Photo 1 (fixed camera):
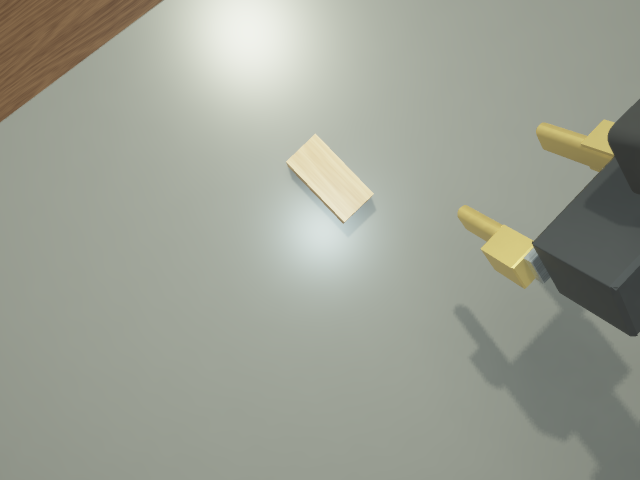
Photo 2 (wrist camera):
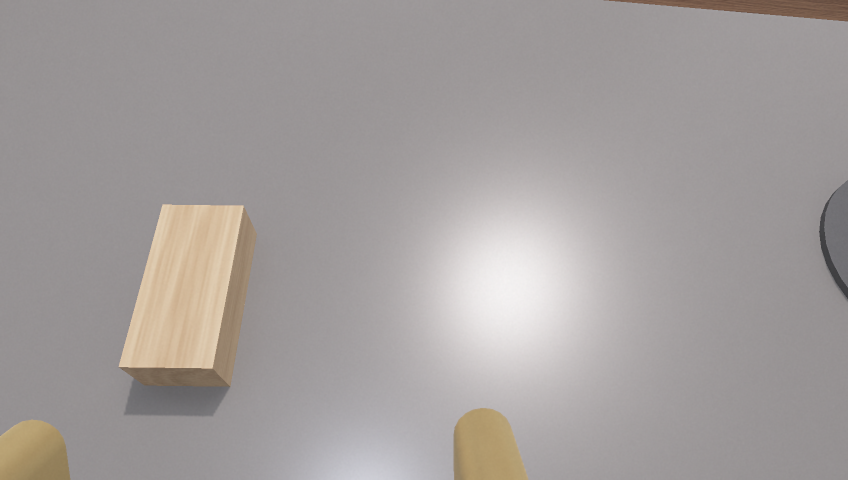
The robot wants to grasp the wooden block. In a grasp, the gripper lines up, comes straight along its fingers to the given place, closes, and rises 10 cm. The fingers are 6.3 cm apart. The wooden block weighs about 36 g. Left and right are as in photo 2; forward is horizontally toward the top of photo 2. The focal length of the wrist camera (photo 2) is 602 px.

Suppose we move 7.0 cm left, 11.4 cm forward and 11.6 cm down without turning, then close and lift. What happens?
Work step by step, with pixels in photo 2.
Open fingertips: [123, 233] and [271, 230]
Their height above the table: 1.8 cm
Way in: clear.
The fingers overlap it by 1.7 cm from their tips.
Width at the pads: 3.4 cm
Once gripped, the pads press on it head-on.
Weight: about 36 g
Center of mass: [195, 293]
The pads can hold that.
Answer: It's held firmly, and lifts cleanly.

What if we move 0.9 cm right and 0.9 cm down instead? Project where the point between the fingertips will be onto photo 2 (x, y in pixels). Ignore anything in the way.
[325, 478]

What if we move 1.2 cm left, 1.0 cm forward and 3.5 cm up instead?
[115, 344]
